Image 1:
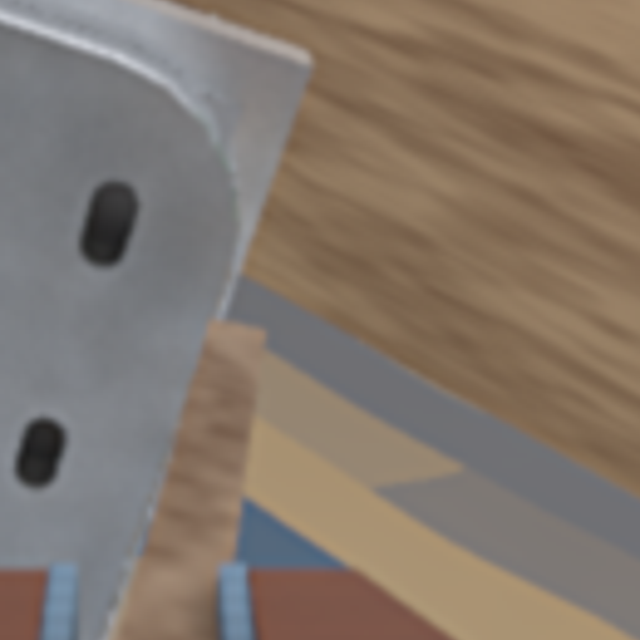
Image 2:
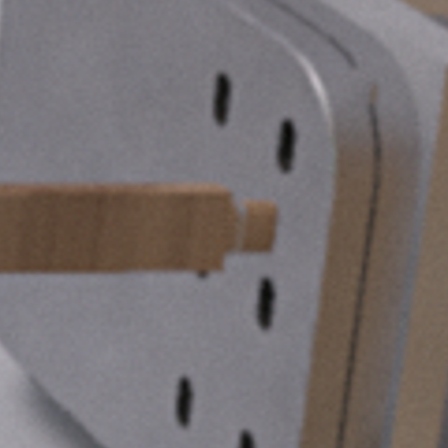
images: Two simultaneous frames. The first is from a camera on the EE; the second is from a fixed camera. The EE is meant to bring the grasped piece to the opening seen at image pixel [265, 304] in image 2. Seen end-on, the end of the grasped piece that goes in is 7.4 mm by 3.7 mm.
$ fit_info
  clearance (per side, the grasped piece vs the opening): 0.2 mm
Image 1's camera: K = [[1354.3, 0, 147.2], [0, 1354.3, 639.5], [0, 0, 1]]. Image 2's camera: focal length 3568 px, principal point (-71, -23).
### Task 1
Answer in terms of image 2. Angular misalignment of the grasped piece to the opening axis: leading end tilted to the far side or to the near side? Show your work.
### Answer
If it were straight, the grasped piece would be seen about 59° from end-on
It's seen about 63° from end-on
Its rear end leans 63 - 59 = 4° to the far side, so its leading end points to the near side
Answer: near side

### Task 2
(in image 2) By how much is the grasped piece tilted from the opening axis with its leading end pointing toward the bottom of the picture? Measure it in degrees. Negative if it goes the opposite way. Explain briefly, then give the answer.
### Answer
Leading end at (270, 227)
30 mm back along its center line: (67, 228)
If it were straight, that would be at (74, 250)
The difference has a component of 22.8 px toward the top of the picture
At about 7.58 px/mm, that's 22.8 / 7.58 = 3.0 mm
Its rear end leans asin(3.0 / 30) = 6° that way, so its leading end points toward the bottom of the picture
Answer: 6

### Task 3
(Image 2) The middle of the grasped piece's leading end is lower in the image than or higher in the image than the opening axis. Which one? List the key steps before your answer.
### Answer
Leading end at (270, 227), opening at (265, 304)
Gap along the axis ≈ 9.8 mm
Pushed straight in, it lands at (332, 219)
Its miss has a component of 75.2 px toward the top of the picture
Scale that way ≈ 7.21 px/mm
Offset = 75.2 / 7.21 = 10.4 mm
Answer: higher

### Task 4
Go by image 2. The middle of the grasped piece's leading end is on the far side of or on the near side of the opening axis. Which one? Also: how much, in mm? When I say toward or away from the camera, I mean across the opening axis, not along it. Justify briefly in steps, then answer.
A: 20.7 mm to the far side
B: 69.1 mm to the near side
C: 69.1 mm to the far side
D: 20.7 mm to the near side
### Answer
Image 2: leading end at (270, 227), opening at (265, 304)
Image 1: leading end at (229, 362), opening at (40, 453)
Let g be the gap along the axis, d the offset away from image 2's camera, and s the offset downward in image 2
s ≈ -10.4 mm
In image 2 it looks -2.1 mm out along the axis: 0.86 g + 0.51 d + 0.01 s = -2.1
In image 1 it looks 14.2 mm across the axis (right is positive): -0.9 d + 0.43 s = 14.2
Solving: g = 10.0 mm, d = -20.7 mm
Answer: D

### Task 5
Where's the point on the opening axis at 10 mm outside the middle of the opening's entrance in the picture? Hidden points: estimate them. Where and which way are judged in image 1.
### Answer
(28, 498)

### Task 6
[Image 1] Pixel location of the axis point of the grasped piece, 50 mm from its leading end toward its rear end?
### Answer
(175, 611)

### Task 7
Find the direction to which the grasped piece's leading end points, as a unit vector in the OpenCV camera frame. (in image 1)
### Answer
[0.11, -0.46, 0.88]

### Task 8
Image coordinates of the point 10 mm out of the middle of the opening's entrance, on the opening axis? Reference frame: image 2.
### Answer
(204, 311)

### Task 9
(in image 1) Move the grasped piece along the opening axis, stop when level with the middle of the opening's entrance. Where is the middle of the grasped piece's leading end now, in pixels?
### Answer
(228, 324)
